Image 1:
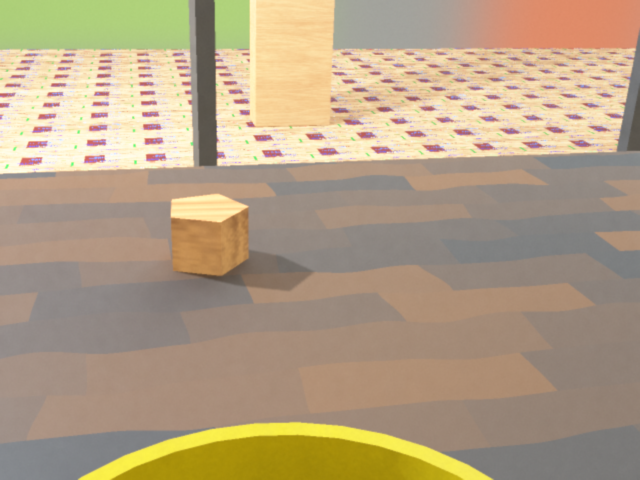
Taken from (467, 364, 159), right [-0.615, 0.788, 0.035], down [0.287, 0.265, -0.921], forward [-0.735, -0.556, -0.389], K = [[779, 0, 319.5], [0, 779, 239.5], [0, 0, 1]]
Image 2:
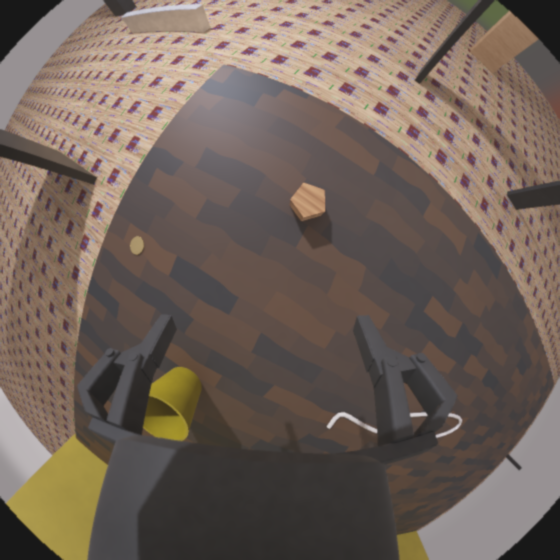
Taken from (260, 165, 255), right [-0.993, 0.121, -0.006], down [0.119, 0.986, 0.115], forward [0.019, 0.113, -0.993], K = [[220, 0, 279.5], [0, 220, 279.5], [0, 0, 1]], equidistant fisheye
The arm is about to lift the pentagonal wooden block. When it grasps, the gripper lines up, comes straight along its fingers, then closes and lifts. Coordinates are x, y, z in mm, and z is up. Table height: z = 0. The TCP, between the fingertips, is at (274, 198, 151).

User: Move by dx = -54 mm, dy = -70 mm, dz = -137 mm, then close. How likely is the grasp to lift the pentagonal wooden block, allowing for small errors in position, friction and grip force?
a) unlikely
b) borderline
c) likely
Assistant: b

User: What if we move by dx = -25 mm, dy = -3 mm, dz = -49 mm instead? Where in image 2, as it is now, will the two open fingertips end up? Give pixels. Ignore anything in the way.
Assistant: (235, 295) and (365, 293)

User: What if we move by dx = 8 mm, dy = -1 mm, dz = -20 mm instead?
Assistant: (177, 311) and (332, 312)

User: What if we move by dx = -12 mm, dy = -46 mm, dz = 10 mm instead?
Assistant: (172, 230) and (378, 228)

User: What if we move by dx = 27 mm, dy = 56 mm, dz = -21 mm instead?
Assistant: (175, 387) and (307, 395)

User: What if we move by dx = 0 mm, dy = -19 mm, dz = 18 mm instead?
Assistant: (148, 293) and (365, 293)

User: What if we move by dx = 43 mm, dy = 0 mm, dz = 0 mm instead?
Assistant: (118, 325) and (270, 334)

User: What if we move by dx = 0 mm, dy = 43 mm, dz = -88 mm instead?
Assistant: (226, 337) and (326, 337)

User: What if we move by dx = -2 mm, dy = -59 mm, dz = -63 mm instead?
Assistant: (202, 225) and (324, 223)
